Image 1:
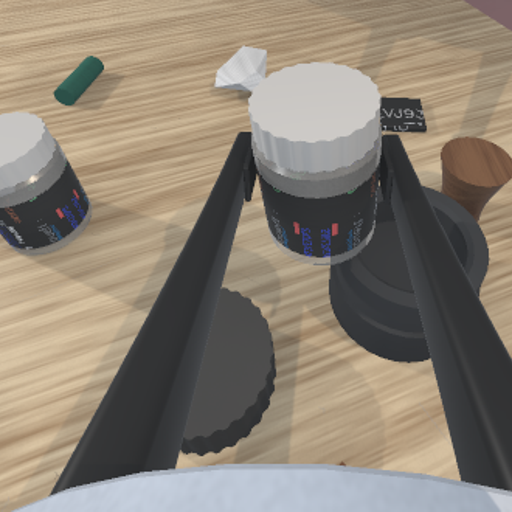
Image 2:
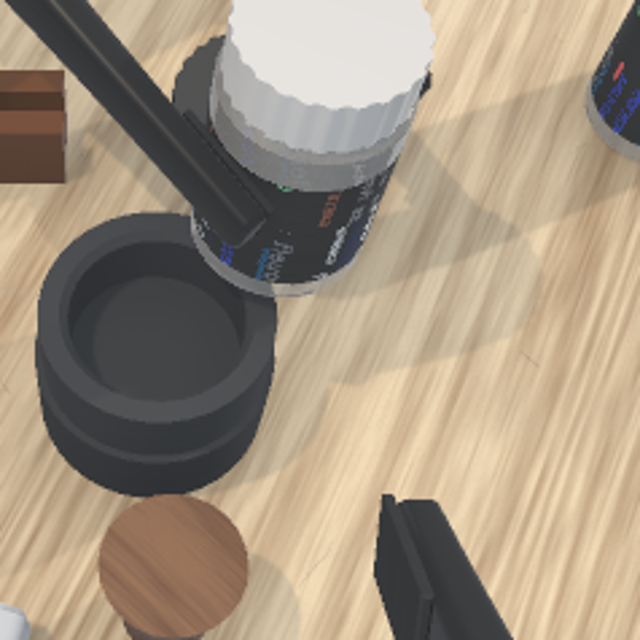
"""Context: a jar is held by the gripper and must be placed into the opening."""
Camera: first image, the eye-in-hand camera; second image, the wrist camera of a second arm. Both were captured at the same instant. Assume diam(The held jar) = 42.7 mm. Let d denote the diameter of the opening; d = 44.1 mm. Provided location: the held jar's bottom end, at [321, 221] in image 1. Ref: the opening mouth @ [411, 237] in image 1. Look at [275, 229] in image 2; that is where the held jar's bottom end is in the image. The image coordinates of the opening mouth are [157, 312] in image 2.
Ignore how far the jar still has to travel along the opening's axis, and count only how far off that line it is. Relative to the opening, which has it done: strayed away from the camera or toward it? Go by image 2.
away

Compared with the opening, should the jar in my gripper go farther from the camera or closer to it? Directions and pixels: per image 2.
It should go closer to the camera.

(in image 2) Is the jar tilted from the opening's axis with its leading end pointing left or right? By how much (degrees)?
Left, 2°

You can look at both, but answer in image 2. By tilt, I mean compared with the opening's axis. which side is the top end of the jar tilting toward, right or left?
right

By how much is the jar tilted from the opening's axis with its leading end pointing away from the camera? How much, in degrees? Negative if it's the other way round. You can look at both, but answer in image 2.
-3

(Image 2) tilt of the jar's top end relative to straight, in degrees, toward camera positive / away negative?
-3°

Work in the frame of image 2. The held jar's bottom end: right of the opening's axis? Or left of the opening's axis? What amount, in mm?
Right, 25.4 mm

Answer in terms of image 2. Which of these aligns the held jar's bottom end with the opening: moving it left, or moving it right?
Left
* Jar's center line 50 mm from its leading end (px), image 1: [315, 127]
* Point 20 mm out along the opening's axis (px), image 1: [420, 205]
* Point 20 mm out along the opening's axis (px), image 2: [160, 266]
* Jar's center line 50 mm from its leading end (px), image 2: [319, 75]
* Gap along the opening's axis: 4.0 mm
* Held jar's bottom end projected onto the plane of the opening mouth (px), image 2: [273, 238]
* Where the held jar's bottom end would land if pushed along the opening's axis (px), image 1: [321, 227]
